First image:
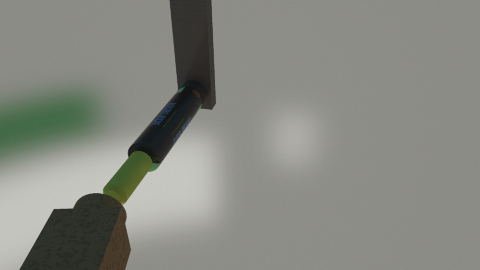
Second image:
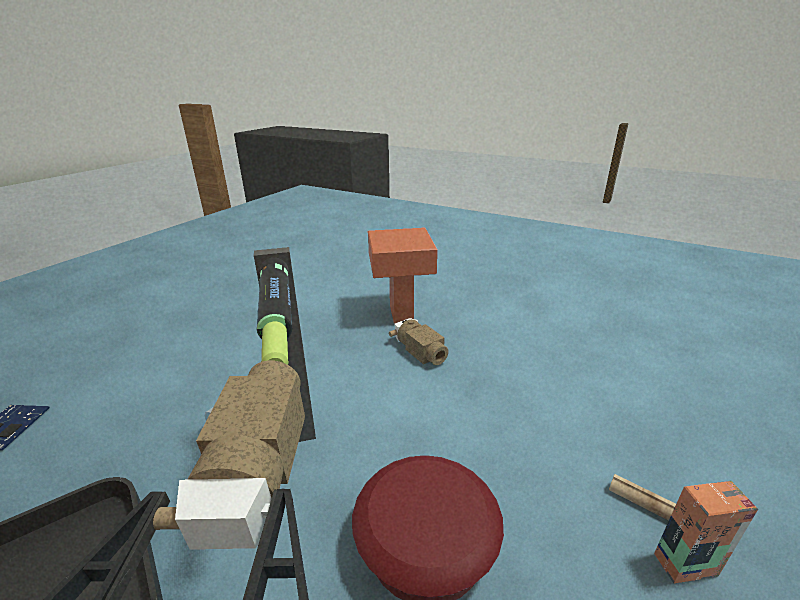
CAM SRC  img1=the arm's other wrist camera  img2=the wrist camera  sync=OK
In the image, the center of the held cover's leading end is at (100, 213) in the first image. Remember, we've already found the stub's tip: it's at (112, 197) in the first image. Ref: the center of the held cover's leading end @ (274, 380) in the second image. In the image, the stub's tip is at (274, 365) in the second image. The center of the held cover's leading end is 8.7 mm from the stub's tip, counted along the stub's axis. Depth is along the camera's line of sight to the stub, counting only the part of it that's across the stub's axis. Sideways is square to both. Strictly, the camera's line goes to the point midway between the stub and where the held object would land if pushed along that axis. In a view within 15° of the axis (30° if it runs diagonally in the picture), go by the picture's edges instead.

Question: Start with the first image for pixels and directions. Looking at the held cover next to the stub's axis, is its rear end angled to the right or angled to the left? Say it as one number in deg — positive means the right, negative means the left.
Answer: 11
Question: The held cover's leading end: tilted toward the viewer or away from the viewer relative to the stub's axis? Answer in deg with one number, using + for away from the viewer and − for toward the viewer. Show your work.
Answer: Leading end at (100, 213)
20 mm back along its center line: (82, 256)
If it were straight, that would be at (67, 256)
The difference has a component of 6.5 px toward the viewer
At about 1.87 px/mm, that's 6.5 / 1.87 = 3.5 mm
Its rear end leans asin(3.5 / 20) = 10° that way, so its leading end points away from the viewer
=> 10
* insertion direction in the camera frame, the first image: [0.25, -0.52, 0.82]
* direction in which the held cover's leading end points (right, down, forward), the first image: [0.00, -0.51, 0.86]
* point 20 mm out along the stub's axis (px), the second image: (275, 401)
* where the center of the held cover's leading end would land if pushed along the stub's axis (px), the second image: (274, 365)
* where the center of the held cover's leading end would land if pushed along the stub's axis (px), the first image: (113, 197)
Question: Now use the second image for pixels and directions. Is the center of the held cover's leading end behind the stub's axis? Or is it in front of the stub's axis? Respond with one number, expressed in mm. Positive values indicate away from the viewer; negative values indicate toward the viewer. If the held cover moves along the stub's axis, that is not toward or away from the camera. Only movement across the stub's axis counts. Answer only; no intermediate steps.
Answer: 0.1
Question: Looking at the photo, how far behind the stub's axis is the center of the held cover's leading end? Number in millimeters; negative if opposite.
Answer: 0.1
